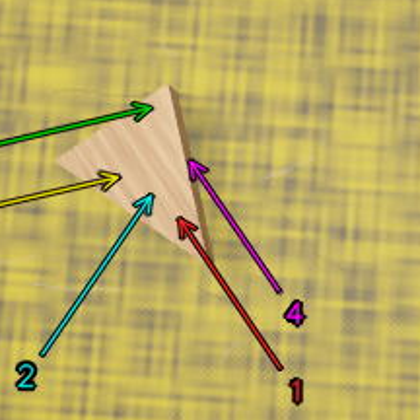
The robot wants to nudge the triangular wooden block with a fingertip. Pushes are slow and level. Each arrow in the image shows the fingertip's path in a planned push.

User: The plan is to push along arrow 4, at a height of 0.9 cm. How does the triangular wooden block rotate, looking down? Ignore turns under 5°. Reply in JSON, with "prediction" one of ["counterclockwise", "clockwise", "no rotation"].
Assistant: {"prediction": "no rotation"}
